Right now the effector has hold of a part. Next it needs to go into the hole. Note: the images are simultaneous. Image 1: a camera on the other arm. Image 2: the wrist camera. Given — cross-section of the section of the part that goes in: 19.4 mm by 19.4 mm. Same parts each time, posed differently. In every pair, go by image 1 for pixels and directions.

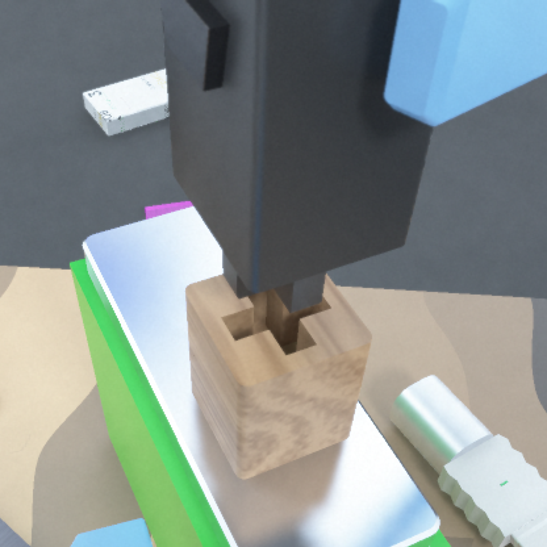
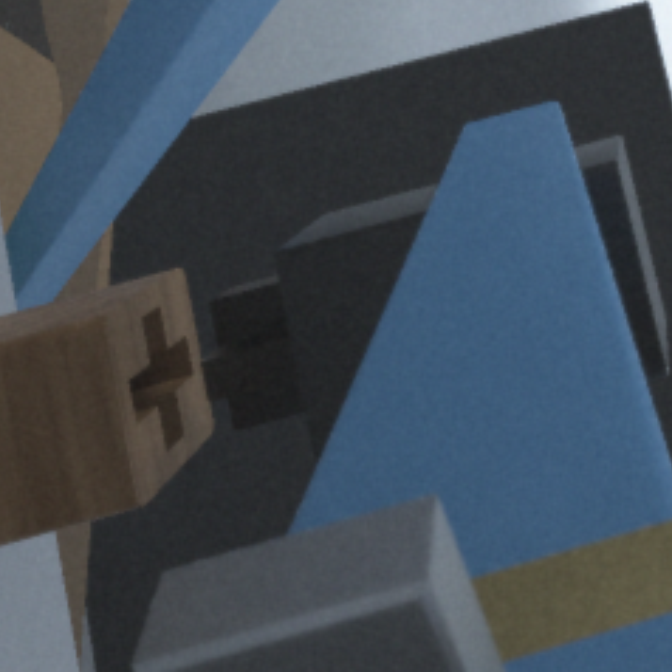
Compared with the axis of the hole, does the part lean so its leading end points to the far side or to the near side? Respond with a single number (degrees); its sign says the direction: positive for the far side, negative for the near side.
0.0
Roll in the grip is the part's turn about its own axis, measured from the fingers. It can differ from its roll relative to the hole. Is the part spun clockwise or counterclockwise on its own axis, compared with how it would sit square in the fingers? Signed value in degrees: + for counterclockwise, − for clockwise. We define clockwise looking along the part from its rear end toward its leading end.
-25.4
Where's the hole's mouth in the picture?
(276, 312)
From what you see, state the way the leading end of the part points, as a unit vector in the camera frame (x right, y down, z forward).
[-0.03, 0.60, 0.80]

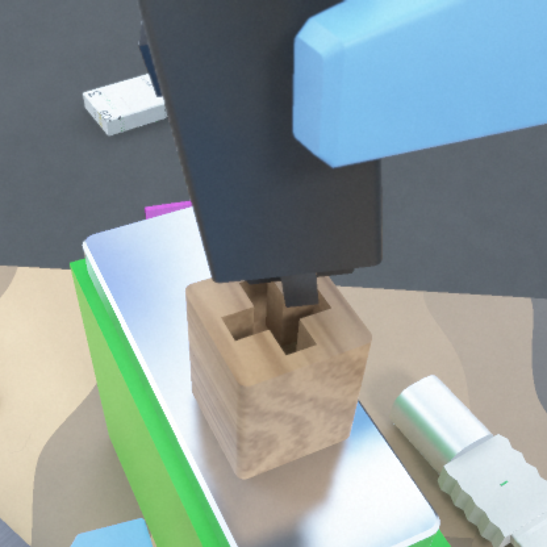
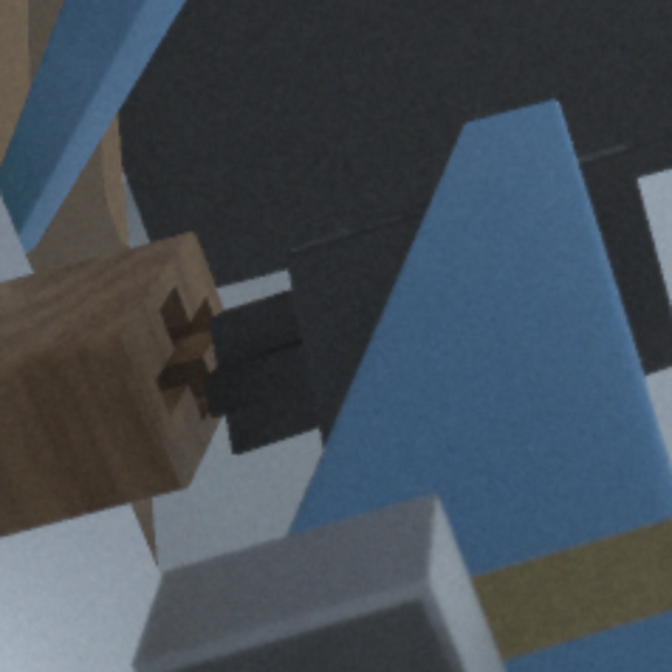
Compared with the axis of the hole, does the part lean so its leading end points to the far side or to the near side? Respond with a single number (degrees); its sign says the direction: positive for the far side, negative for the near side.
3.0
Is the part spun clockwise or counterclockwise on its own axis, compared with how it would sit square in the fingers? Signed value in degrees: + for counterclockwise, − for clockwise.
-31.3
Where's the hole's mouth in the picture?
(276, 312)
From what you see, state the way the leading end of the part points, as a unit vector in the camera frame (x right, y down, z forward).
[0.14, 0.56, 0.81]

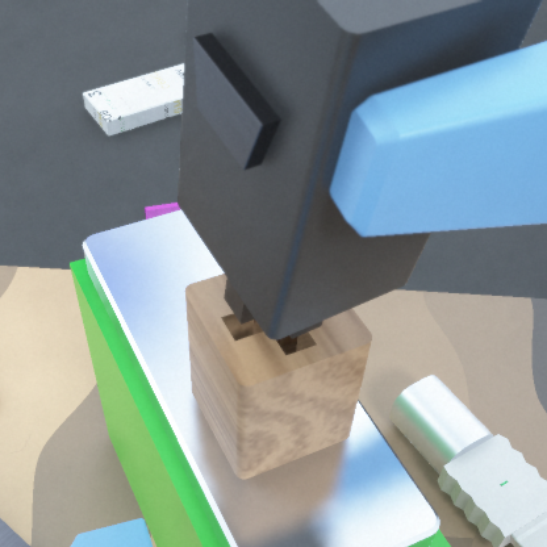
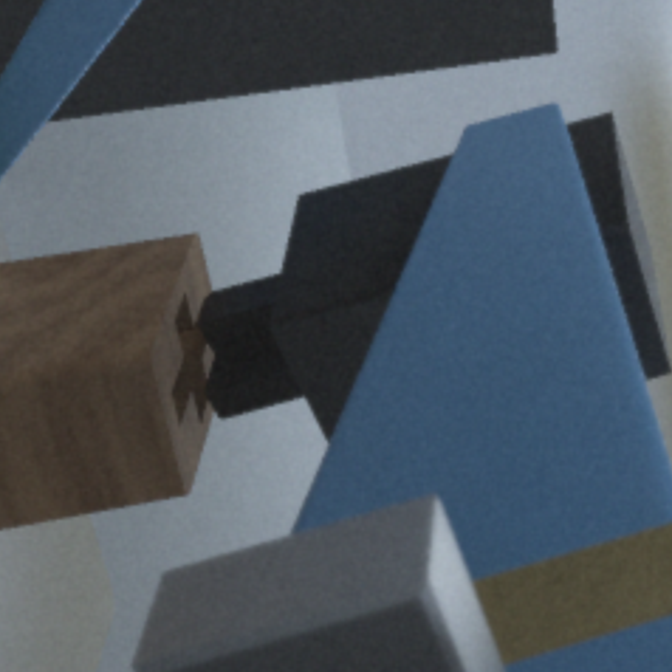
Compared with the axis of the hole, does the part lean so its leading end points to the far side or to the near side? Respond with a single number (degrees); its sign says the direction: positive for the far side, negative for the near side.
6.9
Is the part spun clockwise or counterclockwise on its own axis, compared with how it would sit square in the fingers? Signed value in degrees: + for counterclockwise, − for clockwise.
6.4
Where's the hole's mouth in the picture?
(276, 312)
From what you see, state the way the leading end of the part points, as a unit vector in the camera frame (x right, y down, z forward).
[-0.12, 0.49, 0.86]

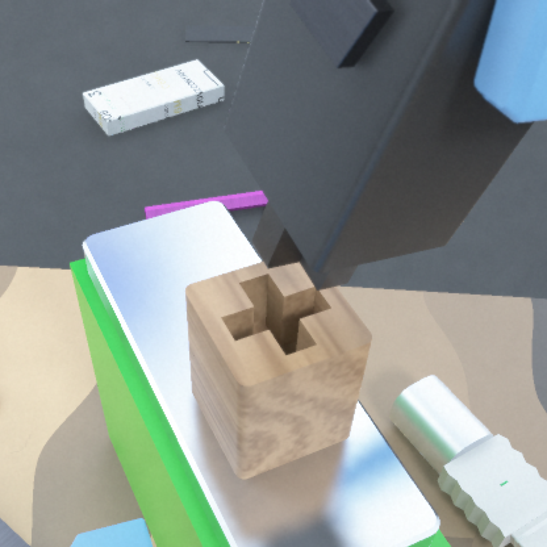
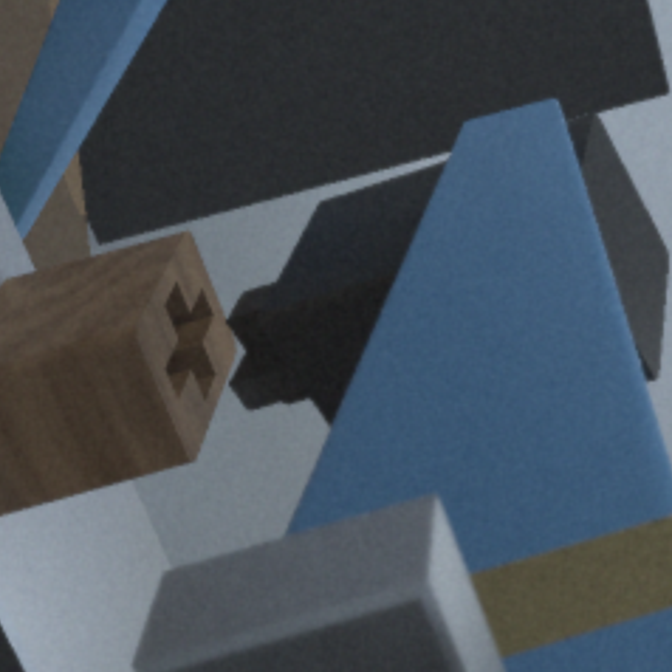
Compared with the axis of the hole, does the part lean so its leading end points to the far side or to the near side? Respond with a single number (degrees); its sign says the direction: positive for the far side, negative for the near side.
2.6
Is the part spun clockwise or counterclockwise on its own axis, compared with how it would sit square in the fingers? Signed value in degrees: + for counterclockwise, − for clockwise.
1.0
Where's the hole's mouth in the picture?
(276, 312)
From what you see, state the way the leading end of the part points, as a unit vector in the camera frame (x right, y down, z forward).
[-0.28, 0.52, 0.81]

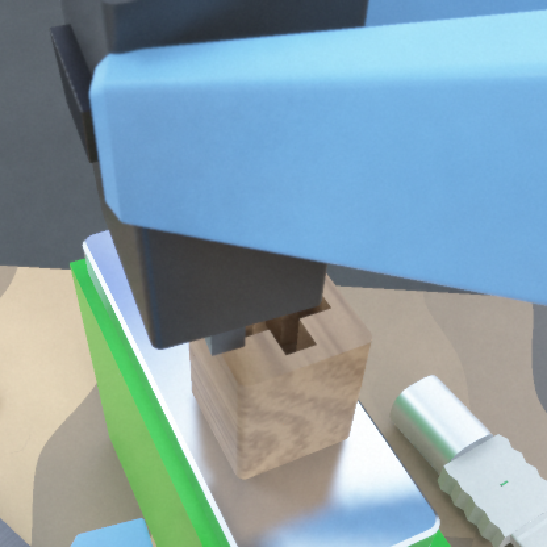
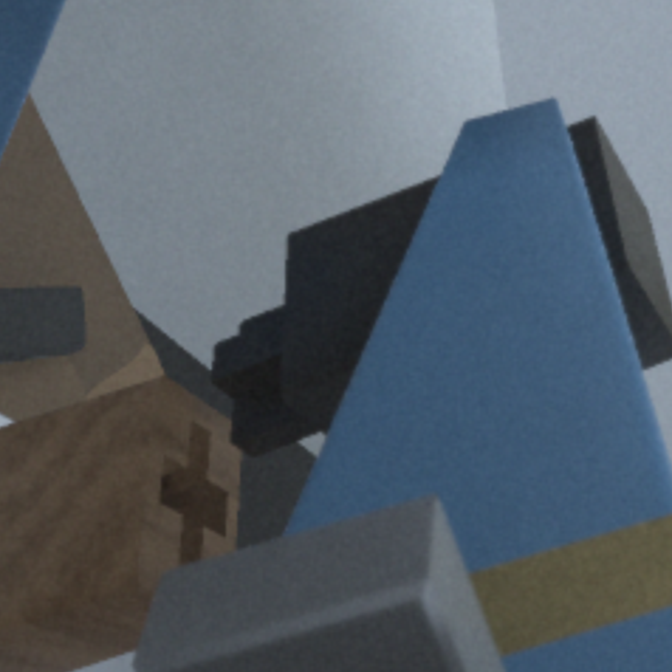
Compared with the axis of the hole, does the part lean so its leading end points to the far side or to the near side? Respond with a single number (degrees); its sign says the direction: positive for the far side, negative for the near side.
4.6
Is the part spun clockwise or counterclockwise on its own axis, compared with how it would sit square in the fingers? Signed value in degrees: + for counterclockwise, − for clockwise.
20.5
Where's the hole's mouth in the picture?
(276, 312)
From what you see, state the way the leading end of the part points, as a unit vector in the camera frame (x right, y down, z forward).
[-0.03, 0.53, 0.84]

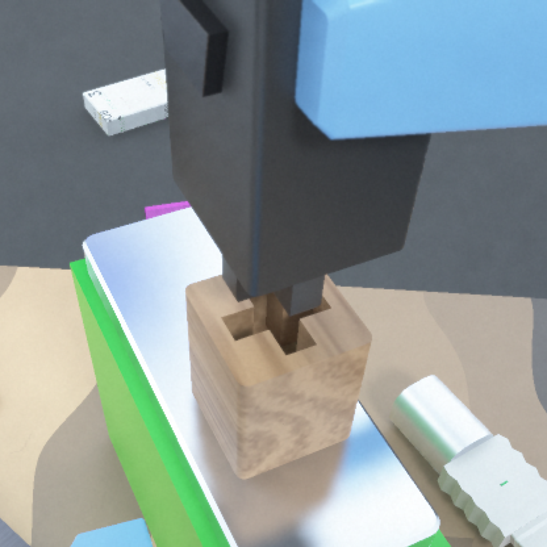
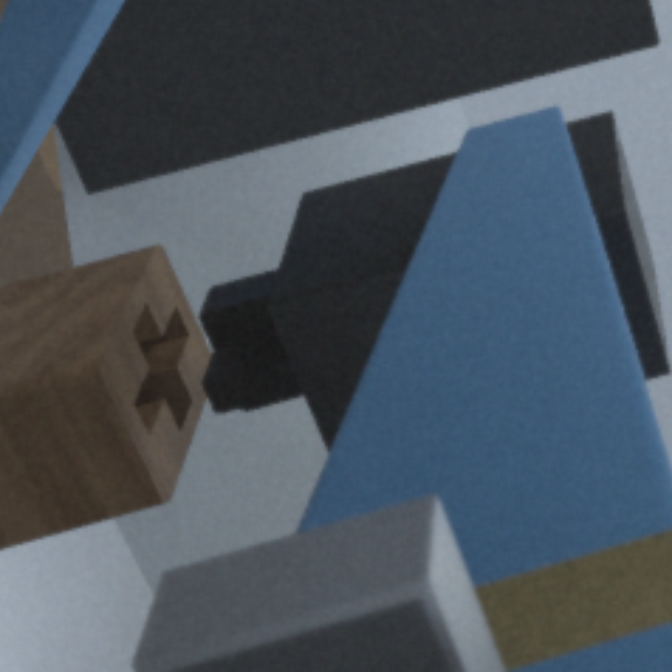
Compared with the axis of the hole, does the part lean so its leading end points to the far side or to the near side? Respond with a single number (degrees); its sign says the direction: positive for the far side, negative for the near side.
0.0
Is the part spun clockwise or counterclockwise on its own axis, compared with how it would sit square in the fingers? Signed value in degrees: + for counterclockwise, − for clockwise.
0.0
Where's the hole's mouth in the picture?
(276, 312)
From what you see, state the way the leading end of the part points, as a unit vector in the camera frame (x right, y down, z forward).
[-0.03, 0.60, 0.80]
